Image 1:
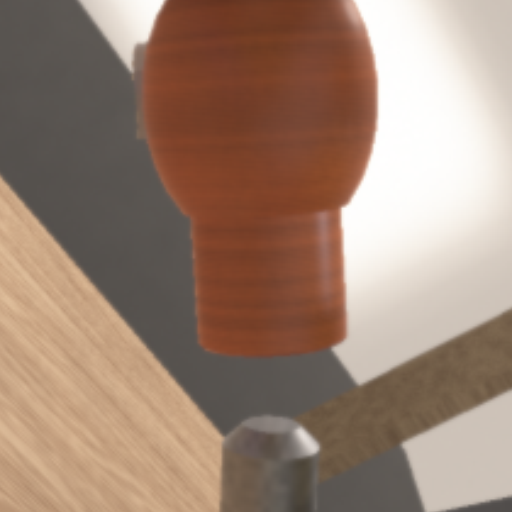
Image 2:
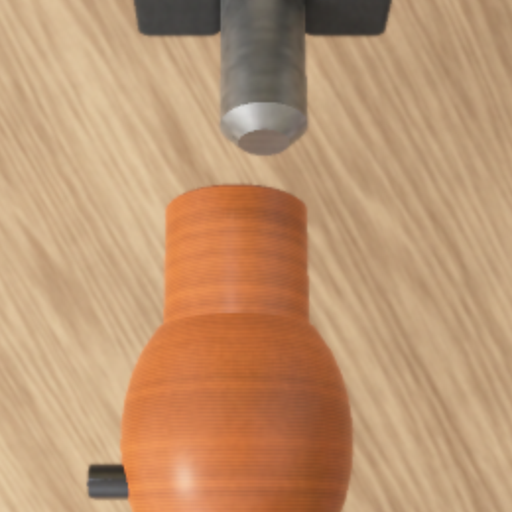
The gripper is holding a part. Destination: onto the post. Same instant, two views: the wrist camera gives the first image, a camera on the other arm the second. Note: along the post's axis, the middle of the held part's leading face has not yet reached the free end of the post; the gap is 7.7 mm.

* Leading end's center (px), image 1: (273, 340)
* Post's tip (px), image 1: (271, 424)
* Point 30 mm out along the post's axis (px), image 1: (285, 112)
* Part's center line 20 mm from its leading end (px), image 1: (262, 136)
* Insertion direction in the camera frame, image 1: [-0.03, 0.99, 0.16]
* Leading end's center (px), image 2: (236, 210)
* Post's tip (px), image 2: (264, 142)
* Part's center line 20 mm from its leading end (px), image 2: (236, 401)
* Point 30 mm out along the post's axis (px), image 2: (266, 420)
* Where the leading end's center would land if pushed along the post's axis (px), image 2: (236, 145)
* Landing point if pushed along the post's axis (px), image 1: (269, 415)
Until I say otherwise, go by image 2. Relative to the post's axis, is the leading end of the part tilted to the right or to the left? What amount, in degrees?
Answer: 0 deg
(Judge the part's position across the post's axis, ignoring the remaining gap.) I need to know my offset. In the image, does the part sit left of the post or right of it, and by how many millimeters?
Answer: Left of it, 2.9 mm
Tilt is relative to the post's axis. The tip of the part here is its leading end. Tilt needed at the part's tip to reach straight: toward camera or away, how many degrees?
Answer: Away, 5°
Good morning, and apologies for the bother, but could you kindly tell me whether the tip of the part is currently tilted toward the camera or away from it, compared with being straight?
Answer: Toward
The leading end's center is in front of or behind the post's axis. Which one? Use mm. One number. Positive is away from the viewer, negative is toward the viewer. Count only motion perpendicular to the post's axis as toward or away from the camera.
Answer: 0.5
